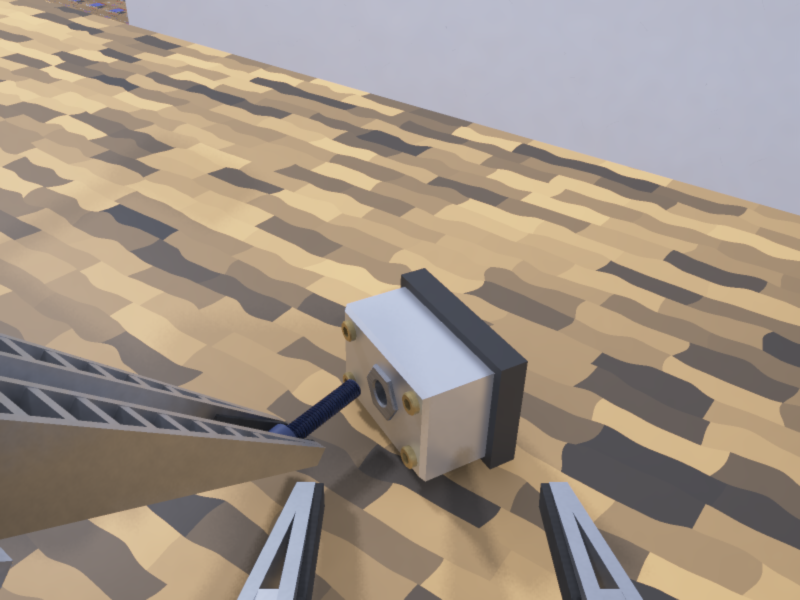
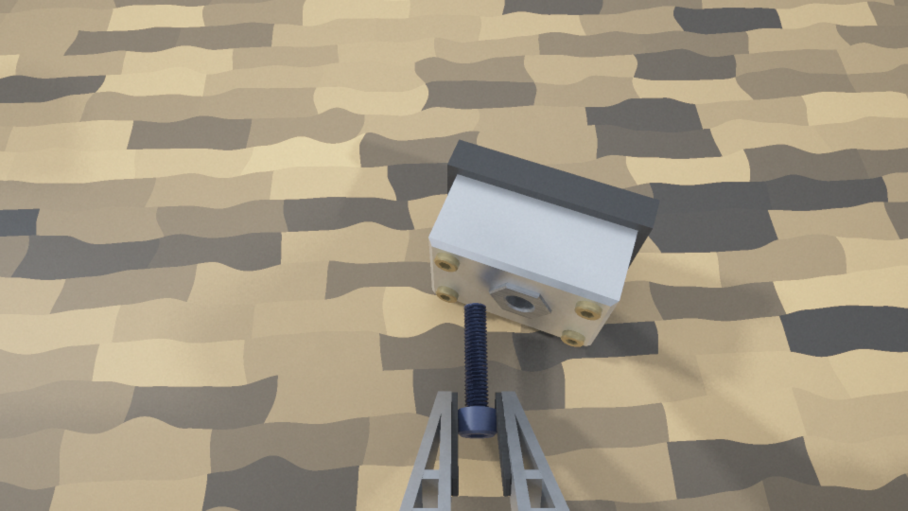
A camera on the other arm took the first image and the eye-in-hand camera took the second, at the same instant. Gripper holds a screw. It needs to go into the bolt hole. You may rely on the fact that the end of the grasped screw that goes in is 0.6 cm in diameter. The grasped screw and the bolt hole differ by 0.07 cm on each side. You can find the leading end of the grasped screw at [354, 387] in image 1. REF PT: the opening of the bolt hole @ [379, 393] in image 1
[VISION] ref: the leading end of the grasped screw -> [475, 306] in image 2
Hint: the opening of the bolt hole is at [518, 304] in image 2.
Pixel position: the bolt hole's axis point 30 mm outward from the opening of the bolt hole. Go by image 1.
[279, 429]
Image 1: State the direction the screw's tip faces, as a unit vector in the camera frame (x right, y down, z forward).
[0.64, -0.44, 0.63]
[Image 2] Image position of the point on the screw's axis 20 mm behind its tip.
[476, 382]
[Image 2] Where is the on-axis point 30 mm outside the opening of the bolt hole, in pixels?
[479, 416]
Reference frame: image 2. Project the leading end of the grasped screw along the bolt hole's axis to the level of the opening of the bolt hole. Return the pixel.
[478, 297]
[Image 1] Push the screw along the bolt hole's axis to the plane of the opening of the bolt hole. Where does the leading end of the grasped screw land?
[362, 384]
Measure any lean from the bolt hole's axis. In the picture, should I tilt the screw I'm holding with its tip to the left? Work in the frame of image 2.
No
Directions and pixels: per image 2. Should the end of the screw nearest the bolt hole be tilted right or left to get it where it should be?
right
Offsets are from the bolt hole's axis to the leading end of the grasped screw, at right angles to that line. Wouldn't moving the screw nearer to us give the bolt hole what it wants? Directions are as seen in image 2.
Yes
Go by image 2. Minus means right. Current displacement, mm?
10.3 mm
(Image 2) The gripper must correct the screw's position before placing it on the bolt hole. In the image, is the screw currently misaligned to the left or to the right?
To the left
